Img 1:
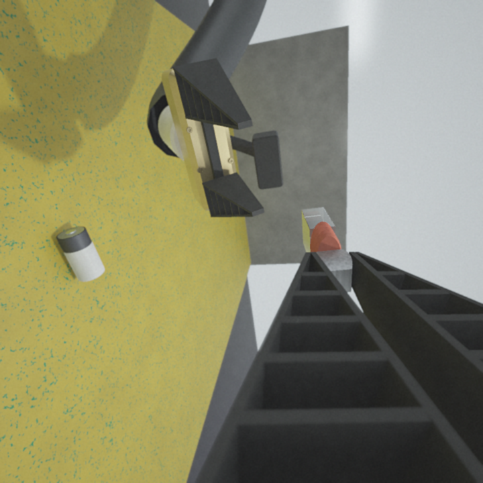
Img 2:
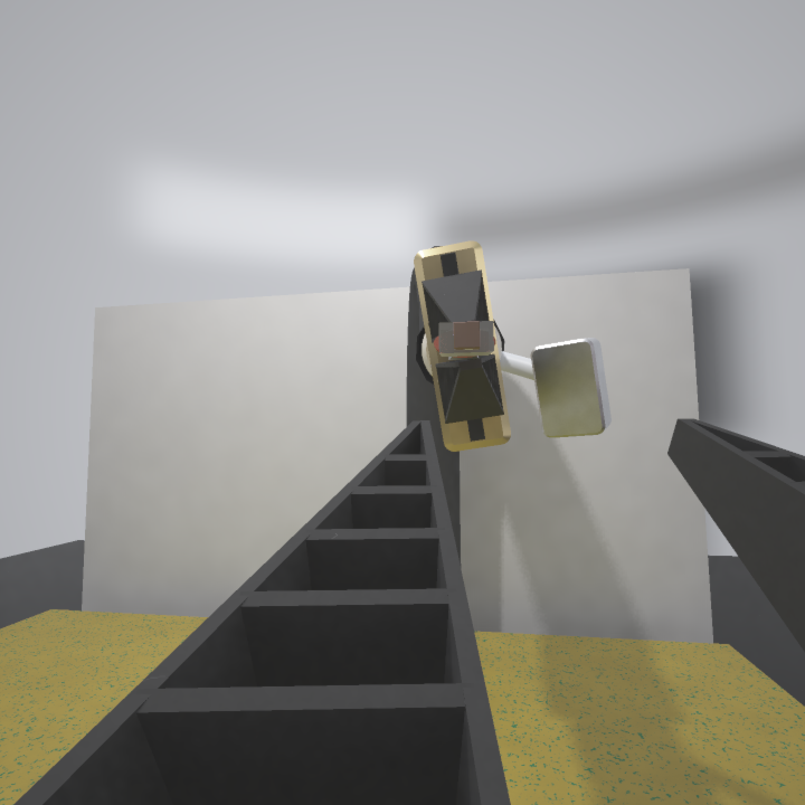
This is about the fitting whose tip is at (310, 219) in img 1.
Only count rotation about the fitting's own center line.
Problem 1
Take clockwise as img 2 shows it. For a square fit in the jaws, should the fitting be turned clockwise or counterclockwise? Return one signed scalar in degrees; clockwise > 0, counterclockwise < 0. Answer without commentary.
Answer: -8

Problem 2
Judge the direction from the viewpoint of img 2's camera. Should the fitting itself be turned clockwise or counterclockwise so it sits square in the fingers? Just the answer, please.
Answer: counterclockwise
